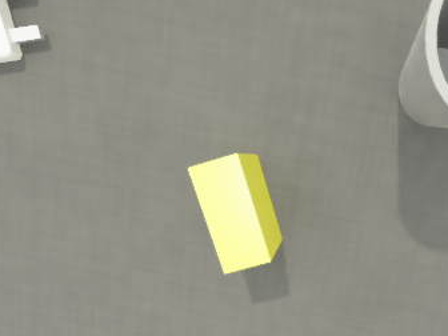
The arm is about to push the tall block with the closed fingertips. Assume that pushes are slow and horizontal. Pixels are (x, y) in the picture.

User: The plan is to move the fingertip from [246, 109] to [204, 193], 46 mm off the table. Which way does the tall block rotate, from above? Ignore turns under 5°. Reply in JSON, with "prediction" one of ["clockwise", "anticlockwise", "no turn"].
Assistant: {"prediction": "anticlockwise"}
